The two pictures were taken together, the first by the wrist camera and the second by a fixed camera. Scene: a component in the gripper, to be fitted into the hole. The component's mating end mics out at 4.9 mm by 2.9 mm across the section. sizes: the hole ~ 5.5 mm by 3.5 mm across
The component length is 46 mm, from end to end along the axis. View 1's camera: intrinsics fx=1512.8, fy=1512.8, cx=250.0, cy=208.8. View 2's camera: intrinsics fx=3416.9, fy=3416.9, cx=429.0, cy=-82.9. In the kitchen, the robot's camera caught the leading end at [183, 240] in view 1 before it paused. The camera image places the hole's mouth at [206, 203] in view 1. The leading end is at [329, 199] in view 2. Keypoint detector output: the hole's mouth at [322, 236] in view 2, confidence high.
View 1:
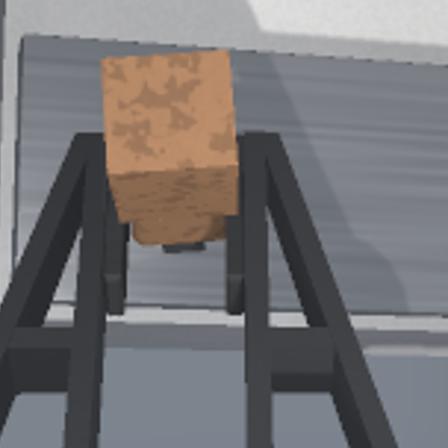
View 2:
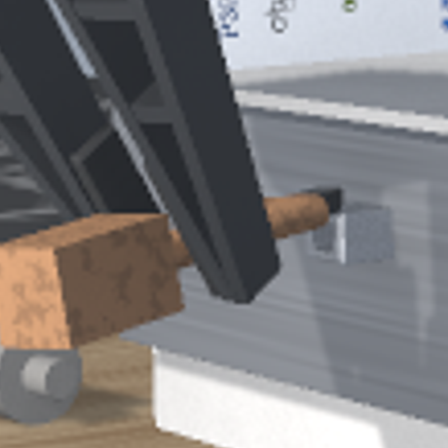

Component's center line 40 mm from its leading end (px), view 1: [171, 132]
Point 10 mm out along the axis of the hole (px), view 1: [226, 190]
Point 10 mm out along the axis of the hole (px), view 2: [248, 245]
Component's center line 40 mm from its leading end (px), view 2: [69, 285]
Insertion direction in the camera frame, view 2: [0.83, -0.05, 0.55]
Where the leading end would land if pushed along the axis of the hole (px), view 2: [334, 199]
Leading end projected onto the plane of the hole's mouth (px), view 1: [182, 241]
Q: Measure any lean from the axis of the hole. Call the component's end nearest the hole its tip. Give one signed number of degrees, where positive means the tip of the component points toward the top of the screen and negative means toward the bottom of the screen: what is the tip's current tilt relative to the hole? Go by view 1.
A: -6
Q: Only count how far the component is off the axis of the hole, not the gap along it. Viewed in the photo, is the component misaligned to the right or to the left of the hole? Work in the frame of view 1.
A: Left
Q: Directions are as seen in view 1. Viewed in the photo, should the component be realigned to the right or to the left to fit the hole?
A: Right
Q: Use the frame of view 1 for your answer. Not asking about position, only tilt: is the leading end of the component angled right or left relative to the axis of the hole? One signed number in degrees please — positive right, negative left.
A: 14
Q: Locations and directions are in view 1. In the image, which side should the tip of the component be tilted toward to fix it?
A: Left
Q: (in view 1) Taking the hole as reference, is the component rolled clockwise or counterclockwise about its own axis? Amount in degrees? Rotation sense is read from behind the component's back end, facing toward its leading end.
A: Counterclockwise, 4°
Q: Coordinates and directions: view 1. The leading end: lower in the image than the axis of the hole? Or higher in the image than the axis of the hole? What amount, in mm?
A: Lower, 4.6 mm
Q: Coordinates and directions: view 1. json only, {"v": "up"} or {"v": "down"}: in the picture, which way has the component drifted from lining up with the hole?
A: {"v": "down"}
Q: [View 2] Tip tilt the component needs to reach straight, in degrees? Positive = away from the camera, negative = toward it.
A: -13°
